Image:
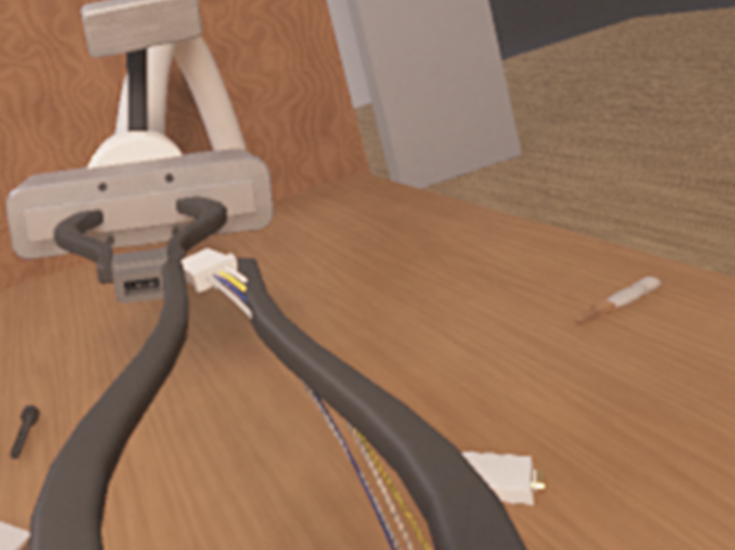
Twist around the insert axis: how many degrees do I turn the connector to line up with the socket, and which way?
11°, clockwise
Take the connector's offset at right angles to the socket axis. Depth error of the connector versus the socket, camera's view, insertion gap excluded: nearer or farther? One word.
nearer
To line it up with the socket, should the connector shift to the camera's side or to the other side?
the other side
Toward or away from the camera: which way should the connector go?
Away from the camera
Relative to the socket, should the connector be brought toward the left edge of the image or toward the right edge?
It should be brought toward the left edge.
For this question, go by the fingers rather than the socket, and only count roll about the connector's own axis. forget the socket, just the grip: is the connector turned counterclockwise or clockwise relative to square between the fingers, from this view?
counterclockwise
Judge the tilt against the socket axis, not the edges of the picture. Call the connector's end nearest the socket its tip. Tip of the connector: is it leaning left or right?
Left.
